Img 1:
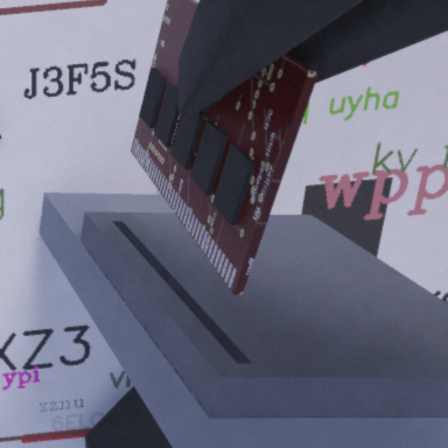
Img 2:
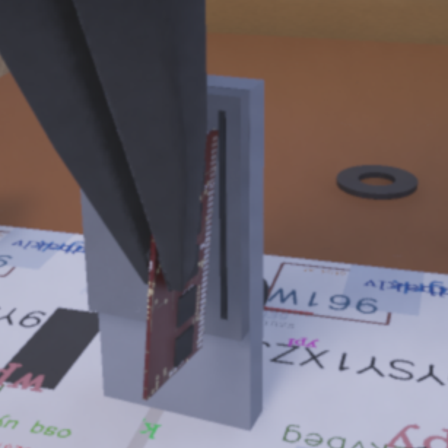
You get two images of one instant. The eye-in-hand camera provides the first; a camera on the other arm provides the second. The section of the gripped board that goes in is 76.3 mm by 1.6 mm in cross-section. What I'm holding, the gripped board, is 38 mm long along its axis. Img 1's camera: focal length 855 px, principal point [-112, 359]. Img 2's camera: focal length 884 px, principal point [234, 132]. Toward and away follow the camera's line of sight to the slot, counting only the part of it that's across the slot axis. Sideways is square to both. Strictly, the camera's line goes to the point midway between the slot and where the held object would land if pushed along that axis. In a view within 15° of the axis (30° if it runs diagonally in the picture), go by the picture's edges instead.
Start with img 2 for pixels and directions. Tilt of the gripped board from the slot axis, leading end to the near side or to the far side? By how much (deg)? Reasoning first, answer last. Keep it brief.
If it were straight, the gripped board would be seen about 34° from end-on
It's seen about 33° from end-on
Its rear end leans 34 - 33 = 1° to the near side, so its leading end points to the far side
Final answer: 1° to the far side
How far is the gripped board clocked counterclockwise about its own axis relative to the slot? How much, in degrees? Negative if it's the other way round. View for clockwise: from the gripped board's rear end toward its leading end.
-3
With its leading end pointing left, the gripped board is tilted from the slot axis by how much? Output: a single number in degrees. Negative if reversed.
-5
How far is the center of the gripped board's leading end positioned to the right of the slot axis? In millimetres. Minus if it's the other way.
1.7
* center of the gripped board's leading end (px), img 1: [176, 211]
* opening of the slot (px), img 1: [169, 279]
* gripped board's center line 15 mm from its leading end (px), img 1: [195, 141]
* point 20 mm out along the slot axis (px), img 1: [187, 189]
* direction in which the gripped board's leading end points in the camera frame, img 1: [-0.09, 0.84, 0.53]
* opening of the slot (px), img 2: [223, 219]
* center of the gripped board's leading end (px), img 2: [208, 241]
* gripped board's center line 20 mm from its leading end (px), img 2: [179, 262]
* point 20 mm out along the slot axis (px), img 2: [199, 242]
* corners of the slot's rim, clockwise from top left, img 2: [217, 111], [225, 112], [227, 318], [220, 317]
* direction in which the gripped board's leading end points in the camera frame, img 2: [0.41, -0.21, 0.89]
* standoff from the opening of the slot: 14.7 mm
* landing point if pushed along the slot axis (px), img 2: [224, 224]
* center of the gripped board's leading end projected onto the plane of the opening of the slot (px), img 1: [163, 275]
